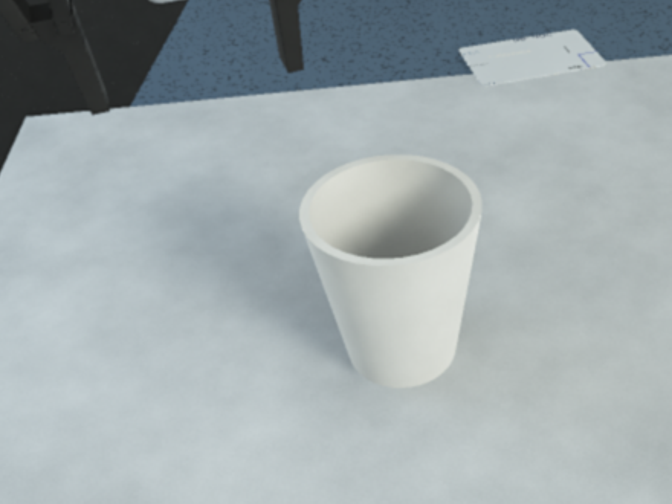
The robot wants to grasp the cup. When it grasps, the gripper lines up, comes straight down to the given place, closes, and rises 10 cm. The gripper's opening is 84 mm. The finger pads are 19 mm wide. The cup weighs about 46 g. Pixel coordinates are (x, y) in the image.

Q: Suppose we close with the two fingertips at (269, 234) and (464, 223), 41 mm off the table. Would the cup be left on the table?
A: Yes.
